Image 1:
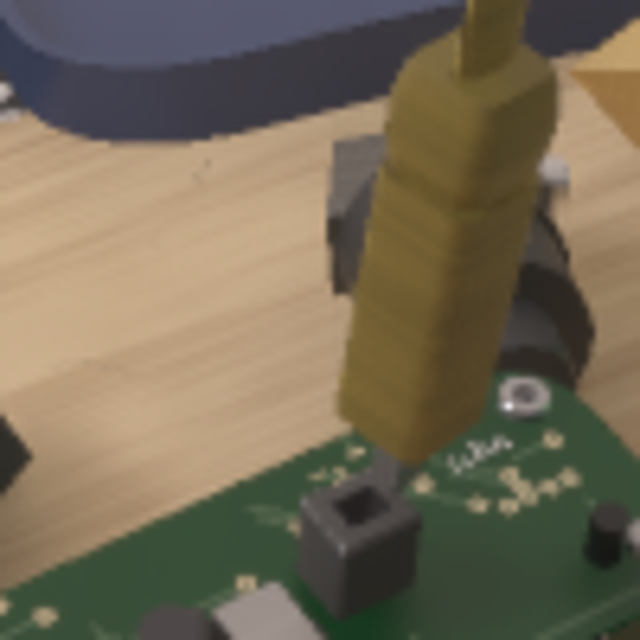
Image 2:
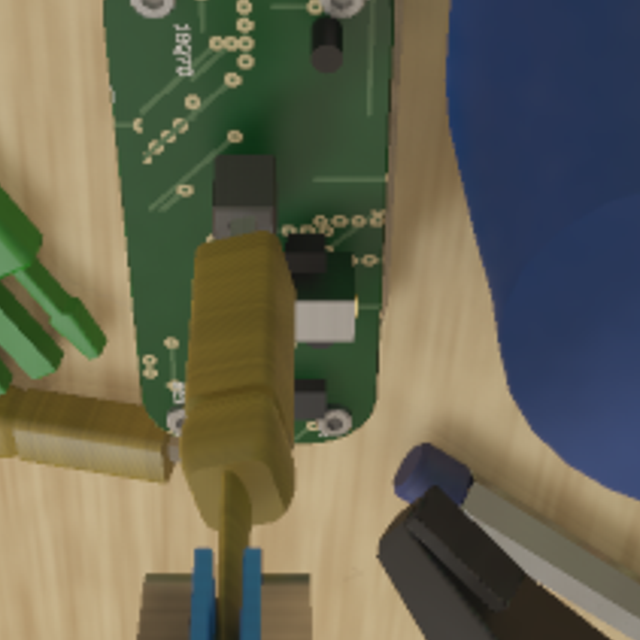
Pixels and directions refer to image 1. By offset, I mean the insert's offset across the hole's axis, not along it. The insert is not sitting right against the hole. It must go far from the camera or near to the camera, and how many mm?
Near to the camera, by 1.3 mm.
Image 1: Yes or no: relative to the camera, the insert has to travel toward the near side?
Yes
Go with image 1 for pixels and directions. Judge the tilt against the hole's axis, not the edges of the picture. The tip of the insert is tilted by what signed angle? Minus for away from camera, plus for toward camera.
+3°
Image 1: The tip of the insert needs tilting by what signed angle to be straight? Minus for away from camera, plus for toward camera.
-3°
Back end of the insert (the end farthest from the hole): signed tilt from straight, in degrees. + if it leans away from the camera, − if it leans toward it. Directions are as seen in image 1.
3°
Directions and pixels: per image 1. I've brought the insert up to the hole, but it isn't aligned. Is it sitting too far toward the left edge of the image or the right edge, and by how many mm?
The right edge, 2.4 mm
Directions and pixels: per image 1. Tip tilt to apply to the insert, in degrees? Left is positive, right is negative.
-4°
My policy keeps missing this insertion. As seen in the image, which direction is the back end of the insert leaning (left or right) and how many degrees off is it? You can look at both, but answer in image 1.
Right, 4 degrees
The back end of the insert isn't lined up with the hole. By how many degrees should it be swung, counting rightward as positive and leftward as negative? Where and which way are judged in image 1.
-4°
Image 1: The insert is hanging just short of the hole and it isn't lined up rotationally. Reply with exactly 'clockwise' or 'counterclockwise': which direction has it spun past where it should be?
counterclockwise
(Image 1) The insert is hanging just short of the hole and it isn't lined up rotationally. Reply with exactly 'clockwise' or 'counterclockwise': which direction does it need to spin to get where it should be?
clockwise
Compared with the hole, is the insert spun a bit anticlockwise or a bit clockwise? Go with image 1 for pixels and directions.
anticlockwise
